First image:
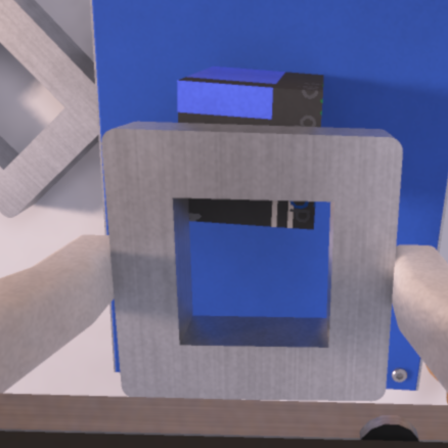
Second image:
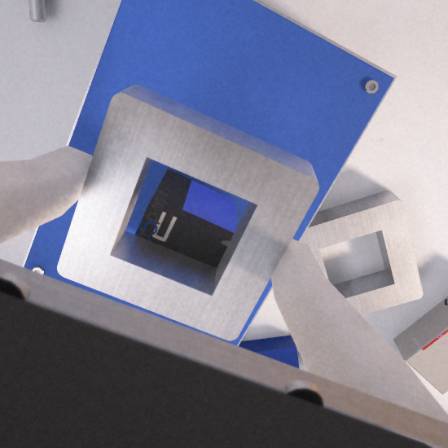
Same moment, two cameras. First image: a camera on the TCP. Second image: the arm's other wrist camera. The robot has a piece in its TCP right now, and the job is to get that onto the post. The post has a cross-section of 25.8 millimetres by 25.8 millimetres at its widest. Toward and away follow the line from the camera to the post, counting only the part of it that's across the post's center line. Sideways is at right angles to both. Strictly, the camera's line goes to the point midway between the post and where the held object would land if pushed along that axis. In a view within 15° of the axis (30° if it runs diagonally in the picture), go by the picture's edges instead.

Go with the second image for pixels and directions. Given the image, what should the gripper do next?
Tilt the piece's back end 2° right and 3° toward the camera, pivoting on its leading end. Turn it 2° clockwise, as seen from its back end. Shift the piece 18 mm away from the camera. Then push it straight on.
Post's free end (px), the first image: (248, 158)
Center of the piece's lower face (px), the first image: (259, 252)
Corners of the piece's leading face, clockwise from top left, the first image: (124, 120), (392, 129), (376, 367), (141, 363)
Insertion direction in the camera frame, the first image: [-0.01, -0.38, 0.93]
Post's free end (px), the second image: (173, 264)
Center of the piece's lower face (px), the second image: (189, 208)
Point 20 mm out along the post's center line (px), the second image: (163, 302)
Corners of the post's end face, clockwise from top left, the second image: (148, 204), (236, 244), (197, 317), (113, 283)
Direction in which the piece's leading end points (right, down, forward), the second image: [0.04, -0.40, 0.92]
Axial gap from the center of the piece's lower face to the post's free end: 2 mm
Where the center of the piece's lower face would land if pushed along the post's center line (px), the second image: (190, 205)
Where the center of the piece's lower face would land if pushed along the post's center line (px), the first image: (261, 249)
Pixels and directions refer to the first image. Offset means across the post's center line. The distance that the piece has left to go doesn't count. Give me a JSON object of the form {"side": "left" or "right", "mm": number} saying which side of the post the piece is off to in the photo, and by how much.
{"side": "right", "mm": 8}
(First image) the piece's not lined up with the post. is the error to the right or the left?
to the right
